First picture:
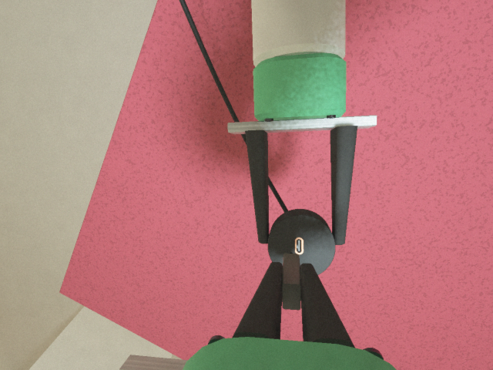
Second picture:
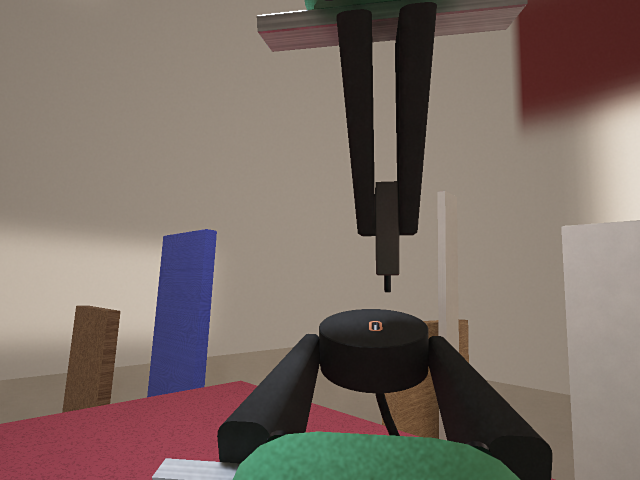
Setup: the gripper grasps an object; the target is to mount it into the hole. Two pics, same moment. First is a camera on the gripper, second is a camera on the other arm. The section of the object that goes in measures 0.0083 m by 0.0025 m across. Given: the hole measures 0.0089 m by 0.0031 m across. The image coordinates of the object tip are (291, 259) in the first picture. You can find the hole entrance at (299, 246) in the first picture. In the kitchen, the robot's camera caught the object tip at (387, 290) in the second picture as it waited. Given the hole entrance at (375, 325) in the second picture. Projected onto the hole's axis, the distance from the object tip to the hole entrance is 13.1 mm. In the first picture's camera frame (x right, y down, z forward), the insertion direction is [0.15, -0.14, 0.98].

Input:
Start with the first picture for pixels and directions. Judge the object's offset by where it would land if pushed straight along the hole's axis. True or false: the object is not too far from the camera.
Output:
False
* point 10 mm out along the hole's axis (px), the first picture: (299, 252)
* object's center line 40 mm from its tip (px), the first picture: (291, 296)
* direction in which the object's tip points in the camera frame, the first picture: [0.15, -0.14, 0.98]
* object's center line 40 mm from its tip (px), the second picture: (386, 184)
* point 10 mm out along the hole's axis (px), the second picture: (375, 300)
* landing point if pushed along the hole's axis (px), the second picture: (387, 323)
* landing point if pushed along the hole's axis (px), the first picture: (291, 250)
